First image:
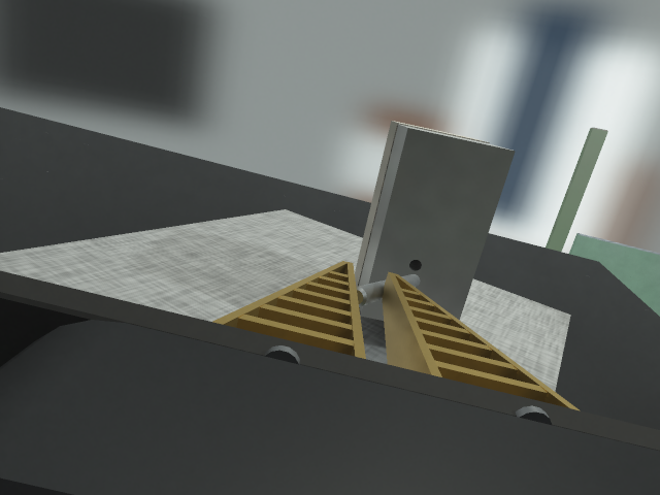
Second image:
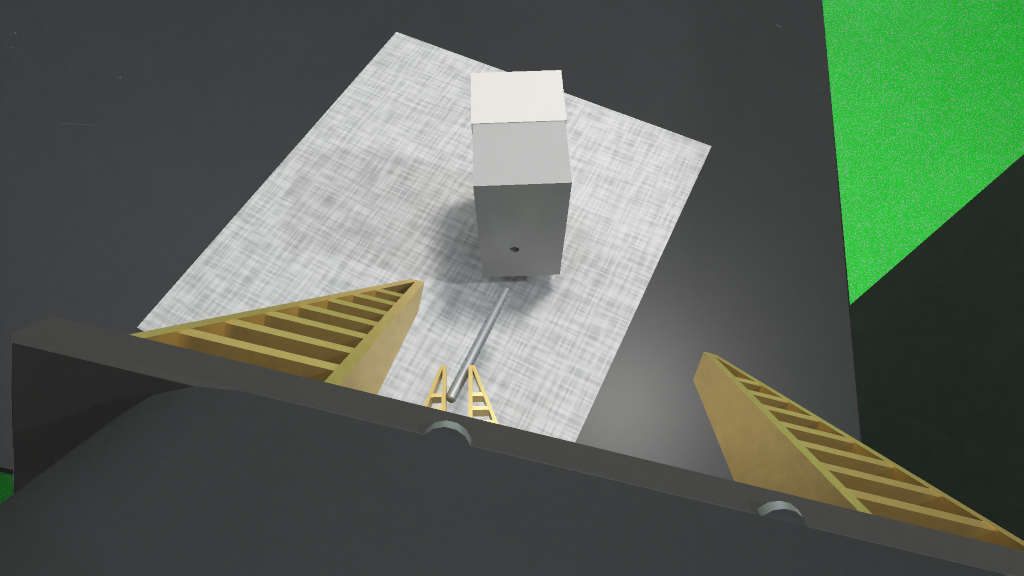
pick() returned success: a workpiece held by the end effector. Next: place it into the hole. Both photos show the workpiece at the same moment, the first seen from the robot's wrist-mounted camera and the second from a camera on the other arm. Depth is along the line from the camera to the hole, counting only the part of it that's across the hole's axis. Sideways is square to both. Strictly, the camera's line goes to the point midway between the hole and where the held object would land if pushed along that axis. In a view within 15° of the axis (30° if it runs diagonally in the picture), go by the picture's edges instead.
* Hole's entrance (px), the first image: x=415, y=265
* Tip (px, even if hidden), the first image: x=413, y=280
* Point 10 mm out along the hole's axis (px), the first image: x=418, y=273
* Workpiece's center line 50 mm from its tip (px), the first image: x=378, y=290
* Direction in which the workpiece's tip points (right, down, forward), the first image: [0.38, 0.01, 0.93]
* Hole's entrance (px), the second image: x=514, y=249
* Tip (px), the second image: x=506, y=289
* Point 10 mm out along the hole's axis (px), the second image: x=514, y=265
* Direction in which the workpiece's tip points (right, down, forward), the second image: [0.36, -0.71, 0.61]
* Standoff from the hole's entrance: 25.1 mm
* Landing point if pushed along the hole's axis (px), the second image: x=505, y=248
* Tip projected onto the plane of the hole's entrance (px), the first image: x=406, y=259
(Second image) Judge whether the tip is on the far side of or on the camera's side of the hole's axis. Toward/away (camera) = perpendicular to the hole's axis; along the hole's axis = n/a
Camera's side
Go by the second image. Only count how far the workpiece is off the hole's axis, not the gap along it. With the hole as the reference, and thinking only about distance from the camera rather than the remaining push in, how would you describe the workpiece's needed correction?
Further from the camera
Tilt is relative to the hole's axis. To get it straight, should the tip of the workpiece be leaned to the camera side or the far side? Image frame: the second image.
Lean it 13.9° to the camera side.
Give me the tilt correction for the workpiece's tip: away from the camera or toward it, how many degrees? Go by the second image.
Toward the camera, 13.9°
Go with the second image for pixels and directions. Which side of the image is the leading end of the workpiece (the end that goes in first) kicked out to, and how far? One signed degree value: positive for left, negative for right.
-23.0°
